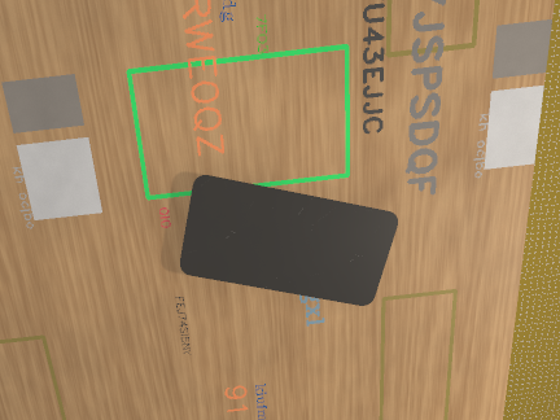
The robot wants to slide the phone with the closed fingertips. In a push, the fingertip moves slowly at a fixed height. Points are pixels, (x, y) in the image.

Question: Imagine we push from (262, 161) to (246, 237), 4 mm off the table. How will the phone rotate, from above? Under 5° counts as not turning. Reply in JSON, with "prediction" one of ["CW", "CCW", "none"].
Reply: {"prediction": "CCW"}
